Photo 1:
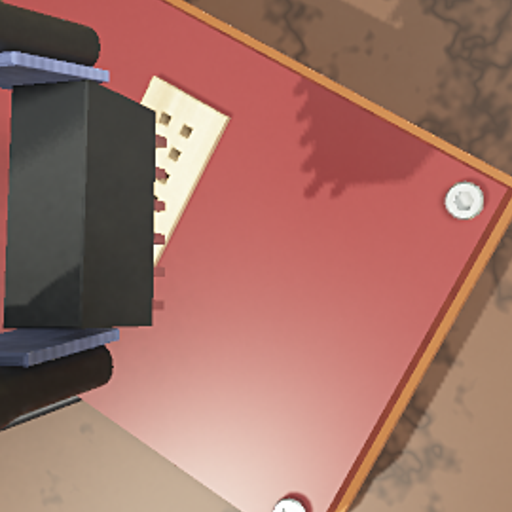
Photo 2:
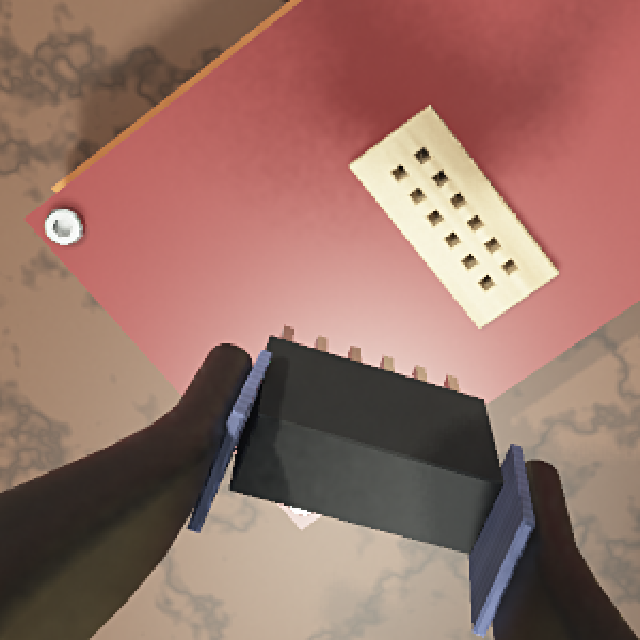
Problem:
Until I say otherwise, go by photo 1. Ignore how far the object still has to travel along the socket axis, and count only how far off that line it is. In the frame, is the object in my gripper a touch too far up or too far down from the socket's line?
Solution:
down

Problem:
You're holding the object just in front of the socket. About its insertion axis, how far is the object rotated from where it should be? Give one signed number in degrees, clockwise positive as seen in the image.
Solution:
-31°

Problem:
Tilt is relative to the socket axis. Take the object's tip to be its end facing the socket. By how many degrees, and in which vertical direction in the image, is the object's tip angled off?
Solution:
7° down

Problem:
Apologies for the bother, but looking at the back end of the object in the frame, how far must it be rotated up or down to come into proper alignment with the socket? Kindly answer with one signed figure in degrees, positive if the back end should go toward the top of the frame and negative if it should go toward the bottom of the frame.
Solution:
-7°

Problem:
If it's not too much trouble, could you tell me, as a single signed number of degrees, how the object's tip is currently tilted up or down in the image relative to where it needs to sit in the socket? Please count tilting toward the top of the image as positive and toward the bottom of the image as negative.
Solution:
-7°

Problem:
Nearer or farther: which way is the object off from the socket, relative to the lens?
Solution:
Nearer

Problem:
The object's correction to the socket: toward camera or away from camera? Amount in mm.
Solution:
Away from camera, 17 mm.
